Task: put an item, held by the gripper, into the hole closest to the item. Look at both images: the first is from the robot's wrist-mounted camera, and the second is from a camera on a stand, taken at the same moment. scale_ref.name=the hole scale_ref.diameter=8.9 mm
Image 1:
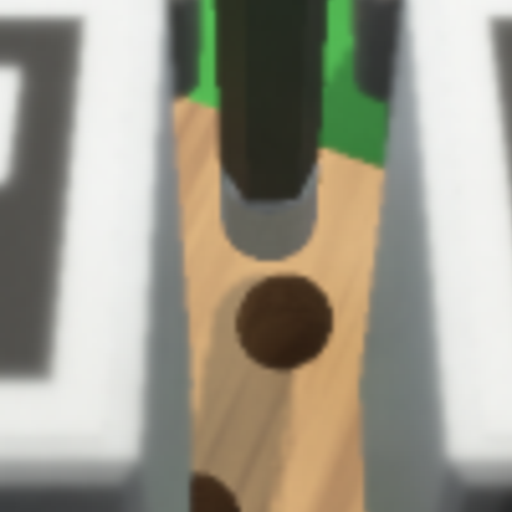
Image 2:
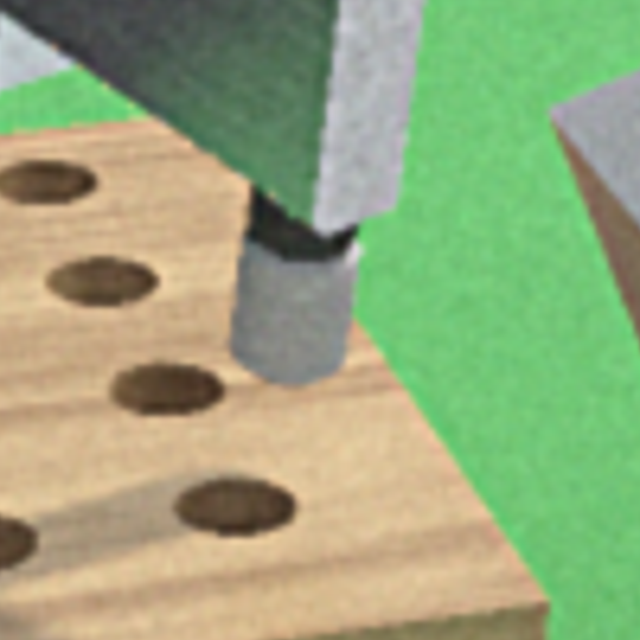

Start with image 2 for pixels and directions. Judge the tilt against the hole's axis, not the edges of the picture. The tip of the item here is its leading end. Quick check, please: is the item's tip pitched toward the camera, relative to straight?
No
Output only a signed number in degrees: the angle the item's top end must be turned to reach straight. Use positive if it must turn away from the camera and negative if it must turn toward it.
6.5
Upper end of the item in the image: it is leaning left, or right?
right
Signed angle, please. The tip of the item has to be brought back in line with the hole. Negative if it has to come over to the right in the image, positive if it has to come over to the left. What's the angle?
-5.3°
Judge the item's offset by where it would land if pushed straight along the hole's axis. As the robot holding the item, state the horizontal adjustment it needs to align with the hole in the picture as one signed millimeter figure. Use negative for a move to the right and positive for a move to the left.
+3.4 mm
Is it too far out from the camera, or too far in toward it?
Too far out from the camera, 3.1 mm.
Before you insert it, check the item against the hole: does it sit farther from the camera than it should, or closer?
Farther
